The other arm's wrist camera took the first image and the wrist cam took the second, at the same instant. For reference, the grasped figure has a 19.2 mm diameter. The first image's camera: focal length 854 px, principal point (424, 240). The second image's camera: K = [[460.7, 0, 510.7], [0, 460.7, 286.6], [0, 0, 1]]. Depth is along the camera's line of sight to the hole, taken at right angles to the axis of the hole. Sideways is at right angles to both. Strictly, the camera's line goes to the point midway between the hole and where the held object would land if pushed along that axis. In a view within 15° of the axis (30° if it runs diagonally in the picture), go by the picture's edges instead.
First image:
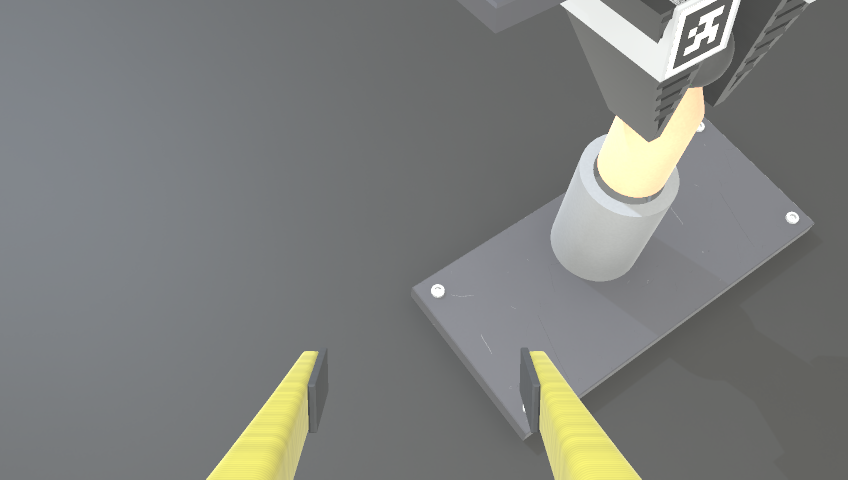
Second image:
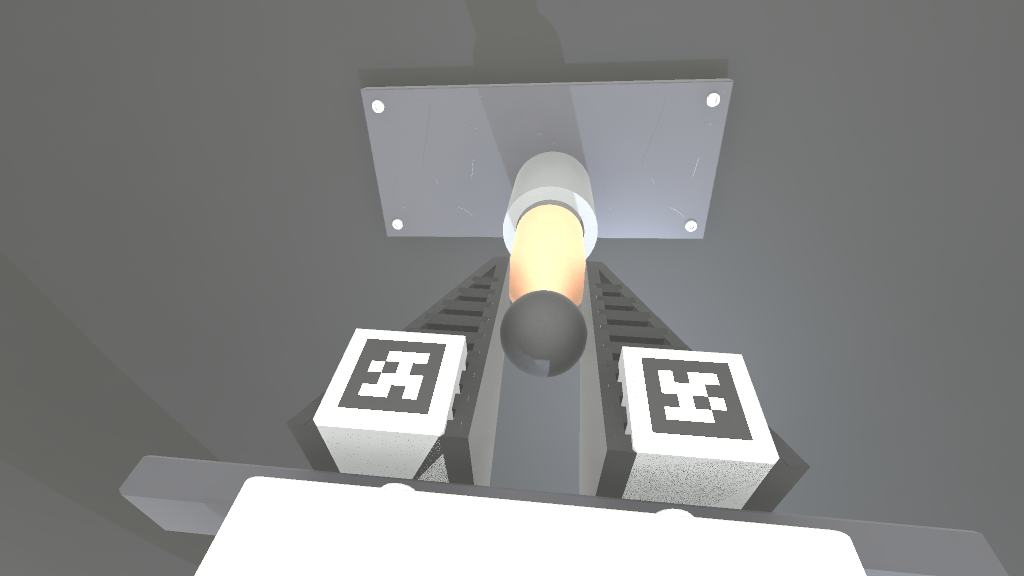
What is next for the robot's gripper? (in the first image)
It's lined up and straight, so guide it straight in.
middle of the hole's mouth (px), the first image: (629, 173)
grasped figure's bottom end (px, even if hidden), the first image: (631, 168)
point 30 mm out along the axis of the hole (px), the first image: (664, 104)
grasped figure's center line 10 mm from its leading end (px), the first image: (642, 146)
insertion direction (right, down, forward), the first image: [-0.07, 0.48, 0.87]
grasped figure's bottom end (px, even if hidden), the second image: (549, 235)
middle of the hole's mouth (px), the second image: (549, 232)
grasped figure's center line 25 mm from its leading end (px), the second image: (546, 278)
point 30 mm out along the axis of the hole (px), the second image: (546, 283)
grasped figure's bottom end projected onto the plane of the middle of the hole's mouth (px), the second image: (549, 232)
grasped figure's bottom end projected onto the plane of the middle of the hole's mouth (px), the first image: (629, 172)
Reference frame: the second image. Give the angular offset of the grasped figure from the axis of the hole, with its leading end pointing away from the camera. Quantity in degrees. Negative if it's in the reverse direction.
0
